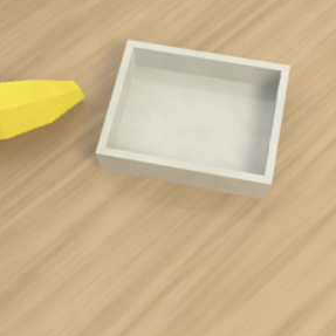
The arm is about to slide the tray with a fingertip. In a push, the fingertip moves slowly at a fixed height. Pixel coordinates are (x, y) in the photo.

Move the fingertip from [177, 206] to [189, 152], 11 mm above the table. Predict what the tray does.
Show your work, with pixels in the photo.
In the photo, it goes mostly up.
The center of mass is at [195, 120].
The push's line passes through the center of mass.
Pushing up, through the center of mass, slides it with almost no turn.
Answer: It slides along with almost no turn.
